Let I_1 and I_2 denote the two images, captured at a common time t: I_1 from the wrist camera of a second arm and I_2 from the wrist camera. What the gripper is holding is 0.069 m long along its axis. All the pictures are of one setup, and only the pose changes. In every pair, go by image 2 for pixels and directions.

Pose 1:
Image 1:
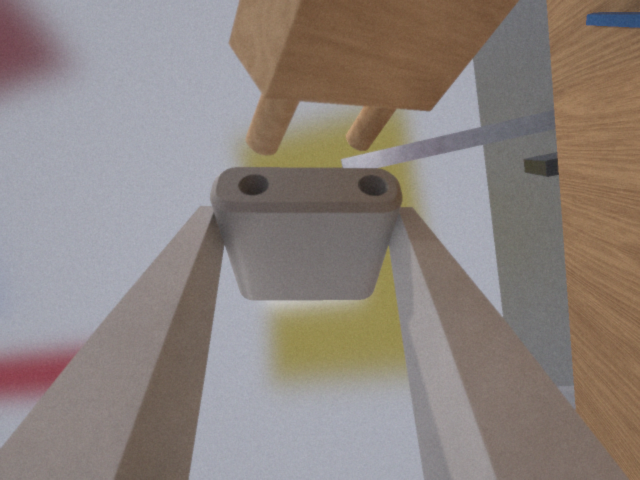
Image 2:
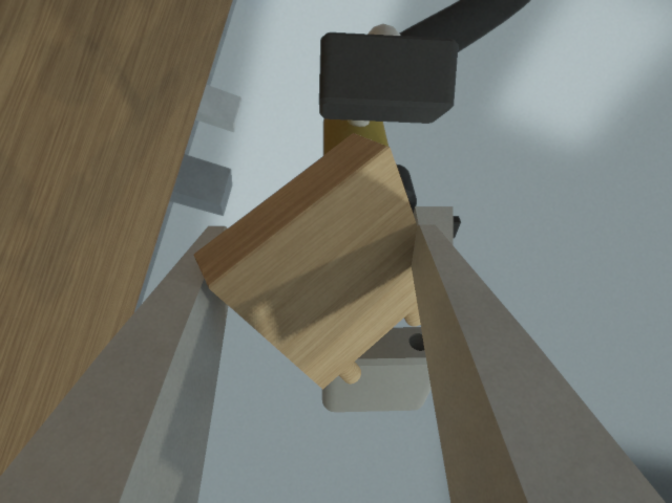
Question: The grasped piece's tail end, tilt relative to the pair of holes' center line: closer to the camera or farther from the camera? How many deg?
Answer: 8° closer

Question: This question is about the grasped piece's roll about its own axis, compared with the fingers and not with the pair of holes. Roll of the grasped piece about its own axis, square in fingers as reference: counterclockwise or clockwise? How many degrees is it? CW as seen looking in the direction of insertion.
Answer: 32° counterclockwise

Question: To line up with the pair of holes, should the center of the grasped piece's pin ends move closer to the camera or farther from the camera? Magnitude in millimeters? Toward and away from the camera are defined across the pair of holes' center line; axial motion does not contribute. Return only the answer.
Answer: 5.5 mm farther

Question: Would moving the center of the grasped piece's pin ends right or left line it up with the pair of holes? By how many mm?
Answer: 1.8 mm left

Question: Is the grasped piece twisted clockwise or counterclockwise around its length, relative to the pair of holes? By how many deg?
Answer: 32° counterclockwise

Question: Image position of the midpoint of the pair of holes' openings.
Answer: (380, 342)

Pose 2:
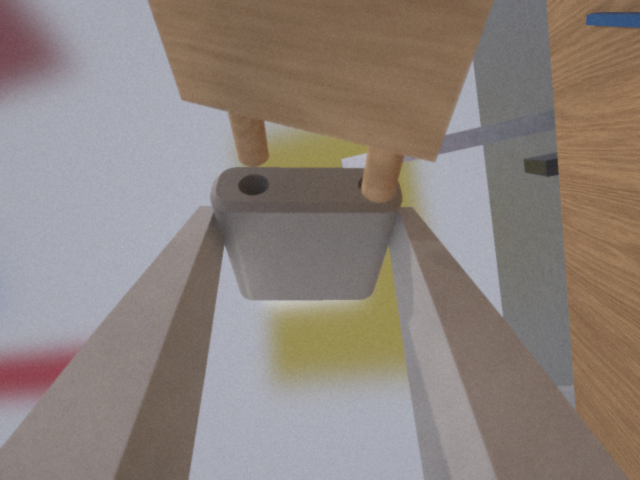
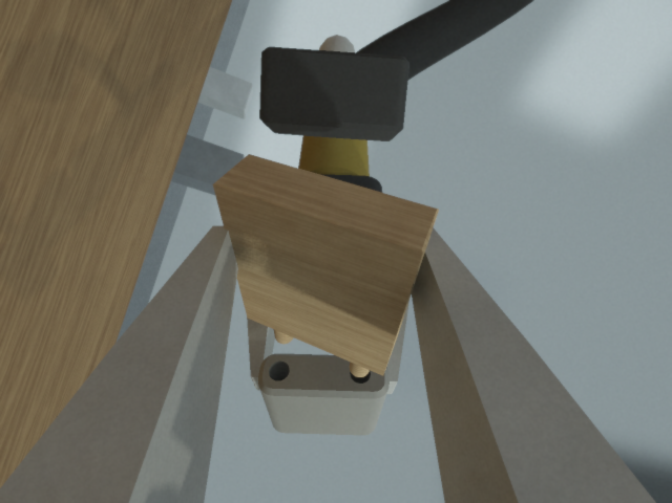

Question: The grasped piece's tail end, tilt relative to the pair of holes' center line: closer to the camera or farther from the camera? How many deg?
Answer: 1° farther

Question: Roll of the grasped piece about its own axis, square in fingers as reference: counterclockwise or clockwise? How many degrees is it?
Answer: 25° clockwise

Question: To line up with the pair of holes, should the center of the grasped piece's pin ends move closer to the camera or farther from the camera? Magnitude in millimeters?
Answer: 4.3 mm closer

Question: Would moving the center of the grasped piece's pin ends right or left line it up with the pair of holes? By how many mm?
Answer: 0.6 mm left

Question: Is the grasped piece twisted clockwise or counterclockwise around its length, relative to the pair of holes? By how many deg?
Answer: 22° clockwise

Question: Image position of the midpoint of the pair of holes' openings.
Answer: (319, 372)

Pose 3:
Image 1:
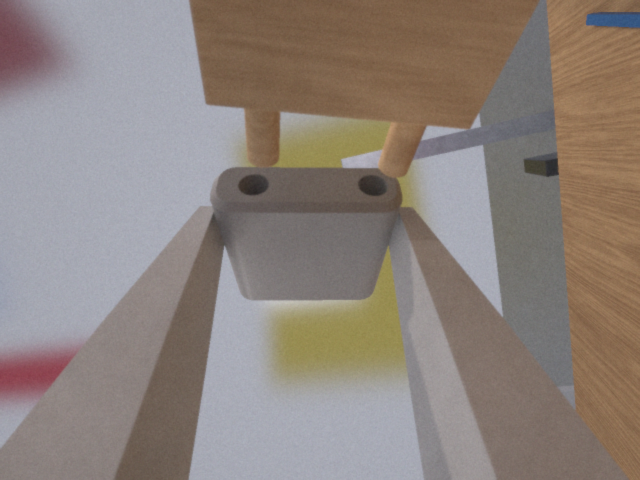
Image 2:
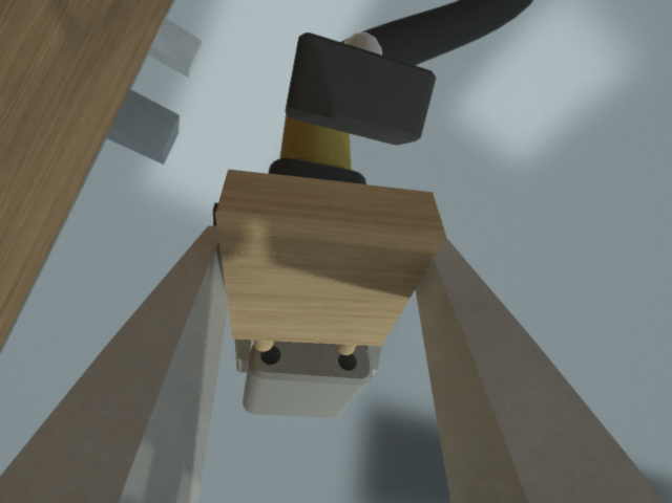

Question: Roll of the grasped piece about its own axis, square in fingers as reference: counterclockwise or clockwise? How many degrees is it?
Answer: 0°

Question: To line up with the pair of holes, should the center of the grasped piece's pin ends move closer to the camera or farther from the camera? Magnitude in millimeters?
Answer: 0.2 mm closer

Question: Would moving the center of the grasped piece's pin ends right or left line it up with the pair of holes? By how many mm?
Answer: 3.6 mm right

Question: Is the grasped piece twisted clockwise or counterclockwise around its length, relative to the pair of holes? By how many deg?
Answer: 0°

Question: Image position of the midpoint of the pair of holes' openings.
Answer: (309, 358)

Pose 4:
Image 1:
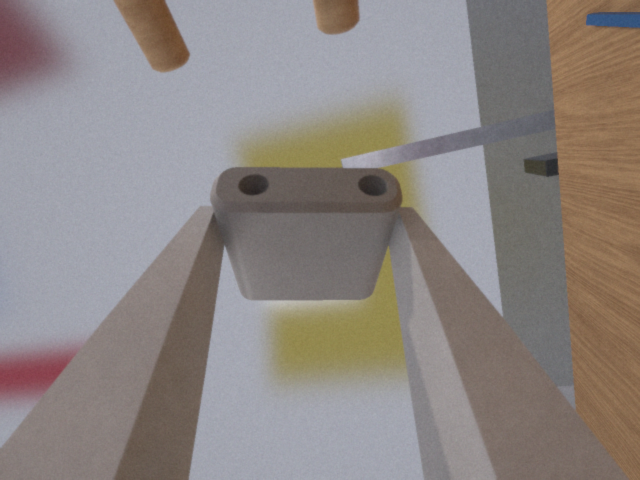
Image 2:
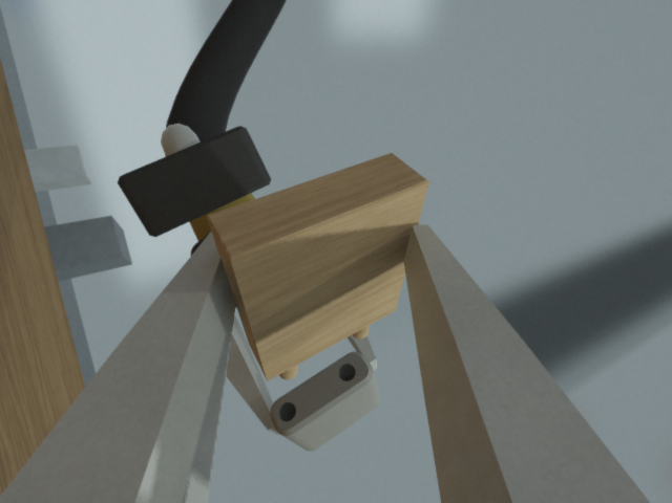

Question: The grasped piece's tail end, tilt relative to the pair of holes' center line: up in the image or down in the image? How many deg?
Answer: 6° up

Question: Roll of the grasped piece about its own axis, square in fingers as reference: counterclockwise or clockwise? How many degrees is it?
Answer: 30° counterclockwise

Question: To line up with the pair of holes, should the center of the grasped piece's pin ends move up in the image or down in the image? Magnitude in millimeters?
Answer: 5.5 mm down

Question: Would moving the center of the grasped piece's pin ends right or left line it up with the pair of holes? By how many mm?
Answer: 9.2 mm left

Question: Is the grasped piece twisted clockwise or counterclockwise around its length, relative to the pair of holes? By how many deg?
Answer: 1° counterclockwise

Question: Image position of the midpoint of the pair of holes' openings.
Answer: (317, 391)

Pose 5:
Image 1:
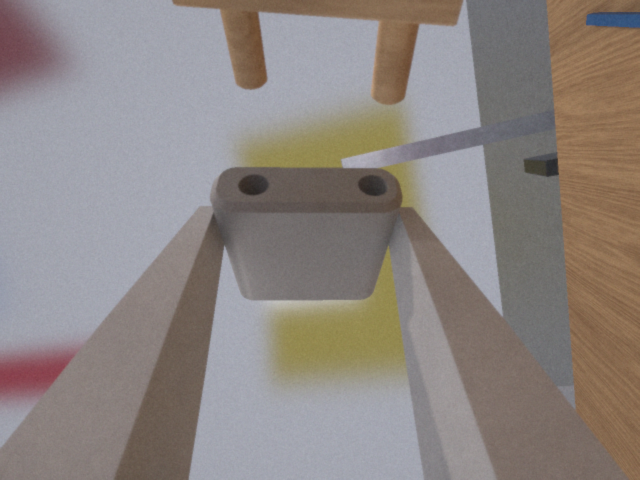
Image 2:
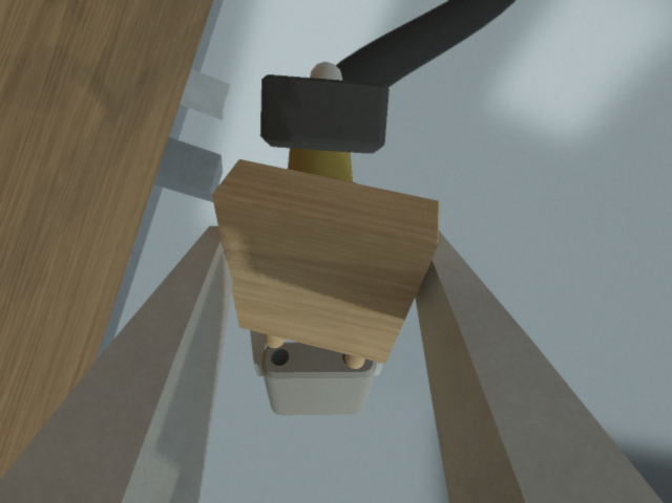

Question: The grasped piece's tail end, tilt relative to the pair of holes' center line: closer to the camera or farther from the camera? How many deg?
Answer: 0°

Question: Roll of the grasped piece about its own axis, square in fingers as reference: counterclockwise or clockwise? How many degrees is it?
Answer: 14° clockwise

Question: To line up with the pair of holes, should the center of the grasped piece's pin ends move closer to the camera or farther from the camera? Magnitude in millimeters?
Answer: 7.2 mm farther

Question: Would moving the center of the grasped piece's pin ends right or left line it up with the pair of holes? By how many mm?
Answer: 0.6 mm right

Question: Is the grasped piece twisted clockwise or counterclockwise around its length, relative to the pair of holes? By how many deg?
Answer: 14° clockwise

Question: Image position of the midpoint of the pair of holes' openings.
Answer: (315, 356)
